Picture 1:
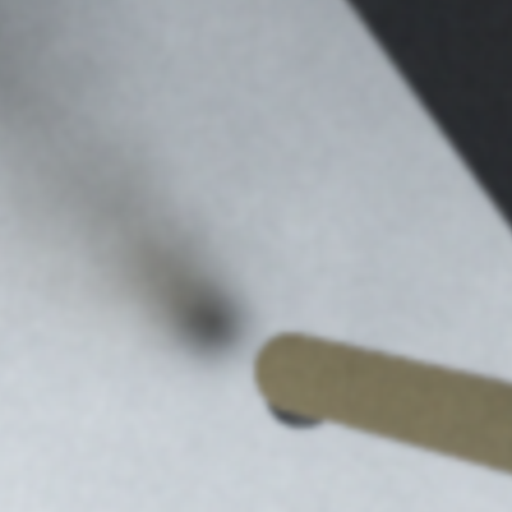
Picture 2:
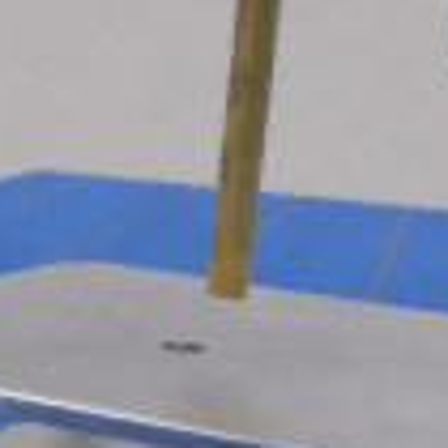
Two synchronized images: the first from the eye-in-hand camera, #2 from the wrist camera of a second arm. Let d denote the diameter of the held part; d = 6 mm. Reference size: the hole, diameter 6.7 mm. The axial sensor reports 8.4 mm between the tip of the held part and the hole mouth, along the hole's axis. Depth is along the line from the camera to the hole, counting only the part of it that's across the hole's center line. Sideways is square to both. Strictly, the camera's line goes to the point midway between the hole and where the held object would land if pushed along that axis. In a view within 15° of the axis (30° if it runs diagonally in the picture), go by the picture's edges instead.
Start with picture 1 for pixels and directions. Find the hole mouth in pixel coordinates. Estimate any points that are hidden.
(303, 388)
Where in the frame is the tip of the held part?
(290, 370)
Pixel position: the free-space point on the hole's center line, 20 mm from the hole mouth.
(407, 439)
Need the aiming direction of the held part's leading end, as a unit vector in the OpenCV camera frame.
[-0.56, -0.17, 0.81]
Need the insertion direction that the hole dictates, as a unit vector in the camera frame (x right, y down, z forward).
[-0.54, -0.24, 0.81]
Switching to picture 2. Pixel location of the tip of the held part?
(226, 294)
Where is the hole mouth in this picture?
(183, 347)
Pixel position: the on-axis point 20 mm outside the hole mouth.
(195, 212)
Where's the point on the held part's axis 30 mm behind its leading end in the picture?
(249, 87)
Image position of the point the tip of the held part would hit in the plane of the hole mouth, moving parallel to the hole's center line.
(221, 351)
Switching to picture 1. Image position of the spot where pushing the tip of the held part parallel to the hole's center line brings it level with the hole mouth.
(249, 351)
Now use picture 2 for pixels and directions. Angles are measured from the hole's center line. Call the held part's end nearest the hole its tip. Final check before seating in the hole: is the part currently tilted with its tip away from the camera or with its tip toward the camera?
It is tilted with its tip 4° away from the camera.
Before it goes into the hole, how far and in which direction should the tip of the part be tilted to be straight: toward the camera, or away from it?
4° toward the camera
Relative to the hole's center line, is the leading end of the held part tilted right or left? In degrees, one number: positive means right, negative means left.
-1
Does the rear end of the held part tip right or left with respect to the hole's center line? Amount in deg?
right, 1°
